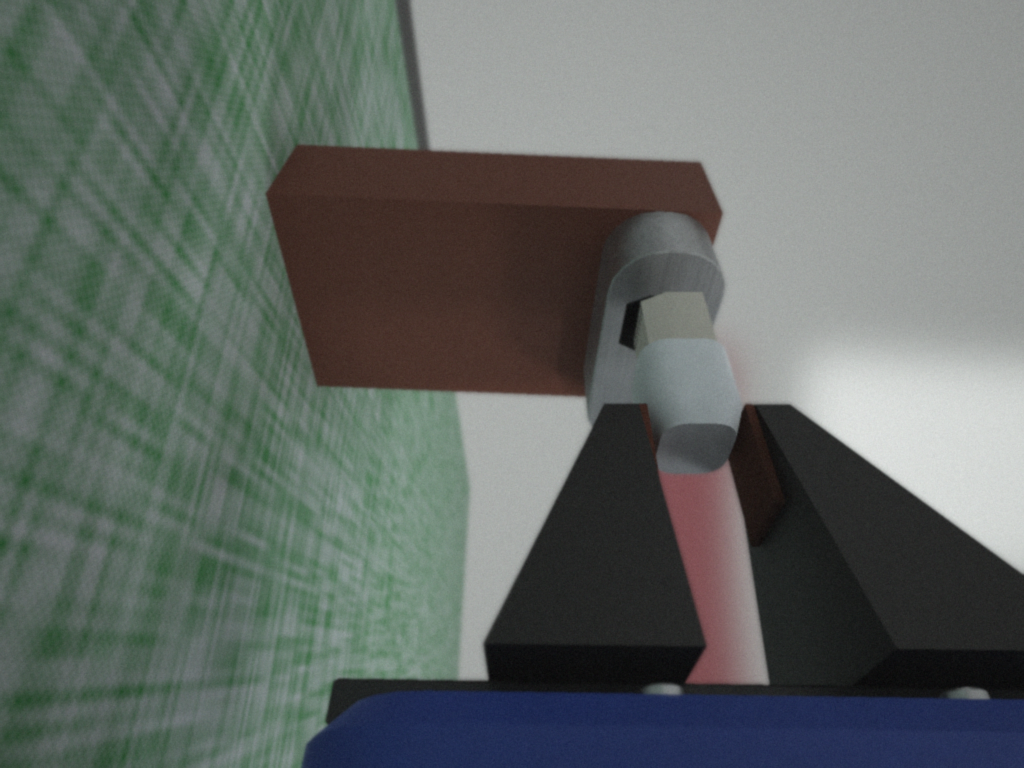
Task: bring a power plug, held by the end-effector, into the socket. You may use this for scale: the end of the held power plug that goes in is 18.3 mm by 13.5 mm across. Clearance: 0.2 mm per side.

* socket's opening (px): [649, 325]
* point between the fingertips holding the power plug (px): [687, 427]
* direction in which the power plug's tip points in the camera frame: [0.02, -0.74, 0.68]
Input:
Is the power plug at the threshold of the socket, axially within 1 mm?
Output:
no
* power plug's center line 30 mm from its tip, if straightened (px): [688, 415]
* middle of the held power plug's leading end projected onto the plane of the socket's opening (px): [660, 301]
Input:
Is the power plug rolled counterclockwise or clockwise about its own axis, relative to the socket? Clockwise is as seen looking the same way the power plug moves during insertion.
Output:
counterclockwise
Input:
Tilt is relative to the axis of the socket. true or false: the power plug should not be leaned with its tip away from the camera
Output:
false
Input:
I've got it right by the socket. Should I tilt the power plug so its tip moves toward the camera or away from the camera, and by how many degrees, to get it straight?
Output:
Tip away from the camera, 3°
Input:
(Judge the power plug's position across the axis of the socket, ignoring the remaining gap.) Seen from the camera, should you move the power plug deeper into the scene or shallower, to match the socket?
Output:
Deeper
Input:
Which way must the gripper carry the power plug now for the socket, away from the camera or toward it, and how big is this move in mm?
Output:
Away from the camera, 7 mm.
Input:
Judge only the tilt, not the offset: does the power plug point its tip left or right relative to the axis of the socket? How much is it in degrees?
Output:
right, 1°
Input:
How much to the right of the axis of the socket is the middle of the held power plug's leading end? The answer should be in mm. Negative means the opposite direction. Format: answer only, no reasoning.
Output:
4
